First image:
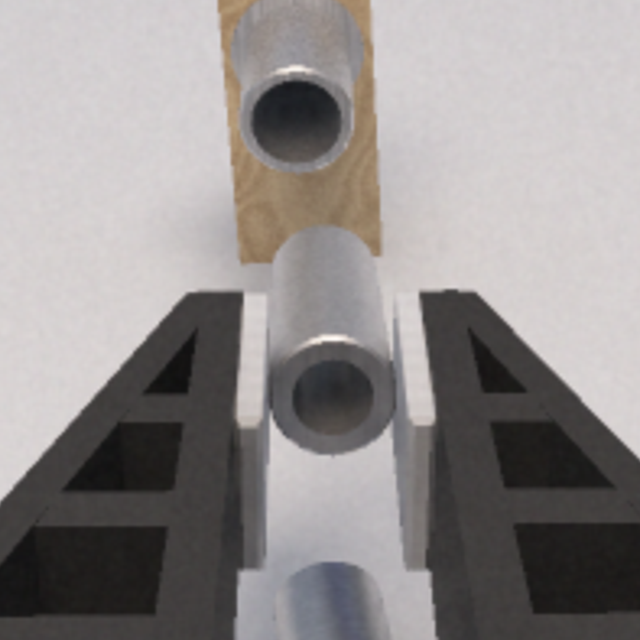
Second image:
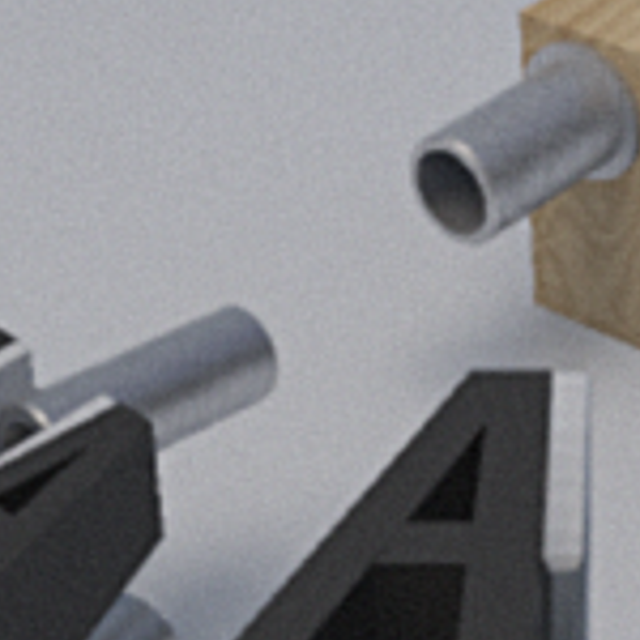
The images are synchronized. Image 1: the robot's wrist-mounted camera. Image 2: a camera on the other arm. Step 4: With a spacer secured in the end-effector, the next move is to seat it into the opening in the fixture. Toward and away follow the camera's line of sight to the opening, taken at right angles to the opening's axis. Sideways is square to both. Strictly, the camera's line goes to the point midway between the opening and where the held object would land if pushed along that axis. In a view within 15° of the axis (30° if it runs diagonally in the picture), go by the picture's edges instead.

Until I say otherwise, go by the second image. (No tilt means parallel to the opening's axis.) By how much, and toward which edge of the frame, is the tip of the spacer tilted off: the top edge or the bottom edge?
6° toward the bottom edge
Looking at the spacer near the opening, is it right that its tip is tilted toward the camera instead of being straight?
No
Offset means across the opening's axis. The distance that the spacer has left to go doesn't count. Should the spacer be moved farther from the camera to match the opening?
Yes
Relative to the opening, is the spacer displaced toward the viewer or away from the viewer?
Toward the viewer
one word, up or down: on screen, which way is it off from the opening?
down
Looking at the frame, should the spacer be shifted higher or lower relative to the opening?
Higher
